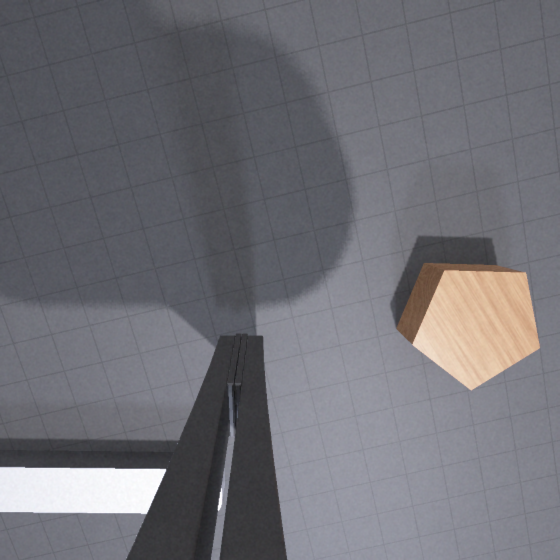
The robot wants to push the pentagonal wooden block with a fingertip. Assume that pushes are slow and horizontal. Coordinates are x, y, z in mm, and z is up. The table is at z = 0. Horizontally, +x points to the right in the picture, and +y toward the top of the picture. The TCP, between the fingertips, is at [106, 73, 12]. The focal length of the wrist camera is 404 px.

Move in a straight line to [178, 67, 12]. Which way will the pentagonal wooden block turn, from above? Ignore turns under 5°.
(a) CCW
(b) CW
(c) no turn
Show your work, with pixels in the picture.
The push goes from [242, 356] to [463, 374].
In the picture, it goes mostly right.
The center of mass is at [465, 318]. Projected to the push's height, it's at [471, 321].
The push's line passes below the center of mass.
Pushing right, below the center of mass, turns it counterclockwise.
Answer: a

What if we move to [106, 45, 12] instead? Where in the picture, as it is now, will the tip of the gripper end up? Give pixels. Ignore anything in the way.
[243, 436]
